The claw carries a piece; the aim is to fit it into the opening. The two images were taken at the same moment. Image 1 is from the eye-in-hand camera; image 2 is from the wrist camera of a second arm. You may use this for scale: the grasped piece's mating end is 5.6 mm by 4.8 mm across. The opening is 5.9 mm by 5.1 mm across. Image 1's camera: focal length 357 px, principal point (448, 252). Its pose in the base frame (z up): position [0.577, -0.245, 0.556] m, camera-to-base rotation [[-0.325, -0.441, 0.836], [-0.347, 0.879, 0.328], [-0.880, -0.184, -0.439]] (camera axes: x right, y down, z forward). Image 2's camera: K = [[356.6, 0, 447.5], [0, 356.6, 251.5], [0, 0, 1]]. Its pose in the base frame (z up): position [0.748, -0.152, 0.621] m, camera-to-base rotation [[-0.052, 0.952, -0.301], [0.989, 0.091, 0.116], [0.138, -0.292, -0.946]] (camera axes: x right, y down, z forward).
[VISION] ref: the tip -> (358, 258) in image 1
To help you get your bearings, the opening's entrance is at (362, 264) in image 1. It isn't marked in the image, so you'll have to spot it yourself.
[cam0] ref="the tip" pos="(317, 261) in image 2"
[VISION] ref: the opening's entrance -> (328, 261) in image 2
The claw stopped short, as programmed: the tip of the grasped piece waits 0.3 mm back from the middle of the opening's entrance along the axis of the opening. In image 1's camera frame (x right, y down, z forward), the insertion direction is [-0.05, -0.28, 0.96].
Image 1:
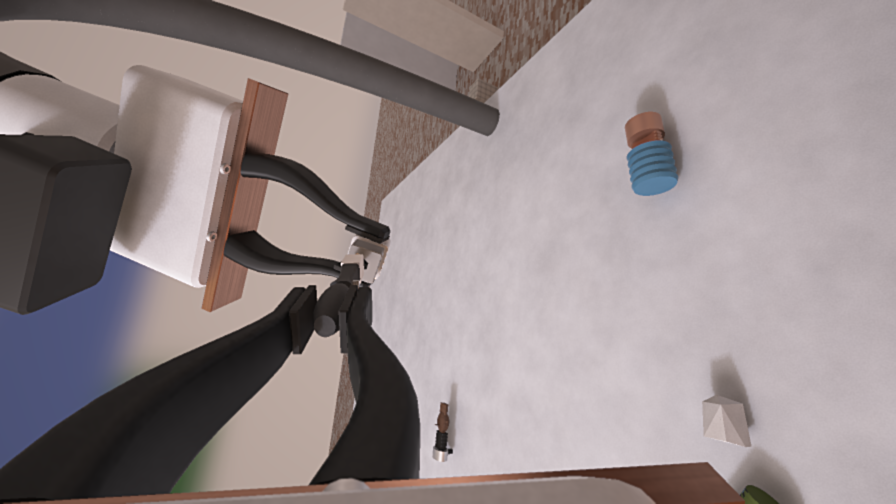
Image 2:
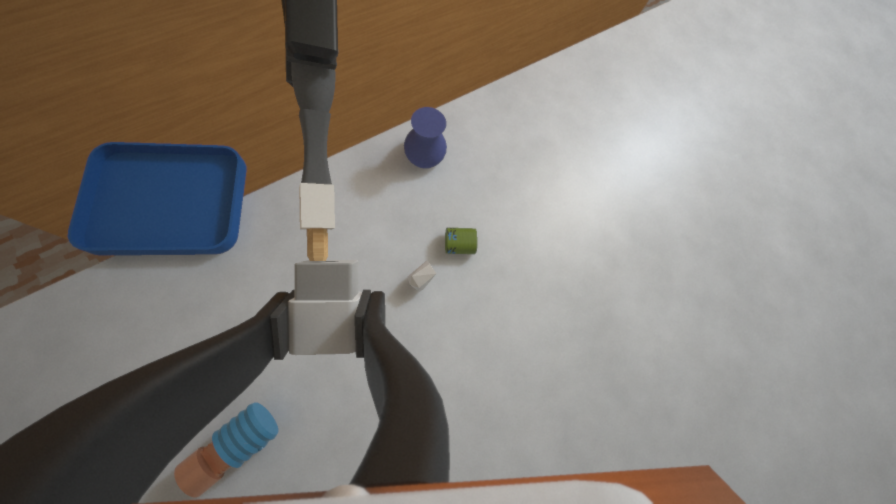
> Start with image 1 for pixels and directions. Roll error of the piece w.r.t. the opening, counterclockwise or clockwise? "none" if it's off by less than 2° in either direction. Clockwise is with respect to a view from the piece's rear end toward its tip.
counterclockwise

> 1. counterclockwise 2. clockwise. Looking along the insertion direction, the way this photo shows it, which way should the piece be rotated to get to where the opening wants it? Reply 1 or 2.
2

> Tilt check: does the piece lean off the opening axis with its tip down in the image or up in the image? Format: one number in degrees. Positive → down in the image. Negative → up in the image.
1

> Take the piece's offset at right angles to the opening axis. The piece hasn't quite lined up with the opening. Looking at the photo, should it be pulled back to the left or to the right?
It should be pulled back to the right.

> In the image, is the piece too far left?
Yes

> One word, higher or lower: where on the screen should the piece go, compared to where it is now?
lower

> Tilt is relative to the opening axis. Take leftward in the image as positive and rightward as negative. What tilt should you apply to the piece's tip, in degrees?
-3°

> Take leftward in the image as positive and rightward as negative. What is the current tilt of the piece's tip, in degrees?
3°
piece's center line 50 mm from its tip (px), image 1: (336, 303)
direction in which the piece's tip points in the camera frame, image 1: [-0.10, -0.27, 0.96]
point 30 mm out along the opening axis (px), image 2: (328, 156)
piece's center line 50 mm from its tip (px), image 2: (314, 83)
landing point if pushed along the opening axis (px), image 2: (317, 261)
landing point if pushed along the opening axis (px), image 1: (358, 257)

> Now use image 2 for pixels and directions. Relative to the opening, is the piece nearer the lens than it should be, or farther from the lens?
Nearer

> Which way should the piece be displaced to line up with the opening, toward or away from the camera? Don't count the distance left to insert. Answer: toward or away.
away
